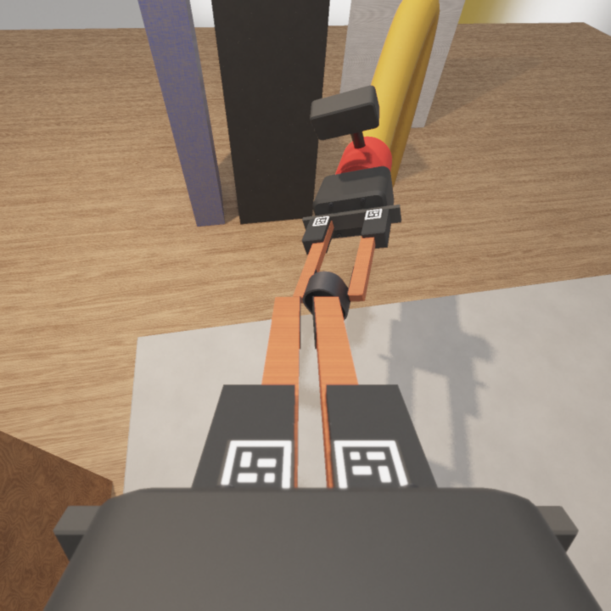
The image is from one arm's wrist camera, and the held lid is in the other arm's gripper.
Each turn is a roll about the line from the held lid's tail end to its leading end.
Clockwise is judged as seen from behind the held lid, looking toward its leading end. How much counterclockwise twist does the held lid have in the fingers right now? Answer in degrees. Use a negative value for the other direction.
-17.0
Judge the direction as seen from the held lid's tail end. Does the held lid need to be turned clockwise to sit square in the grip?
No
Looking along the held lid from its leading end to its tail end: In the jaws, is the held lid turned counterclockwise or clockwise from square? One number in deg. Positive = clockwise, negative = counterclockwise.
-17.0
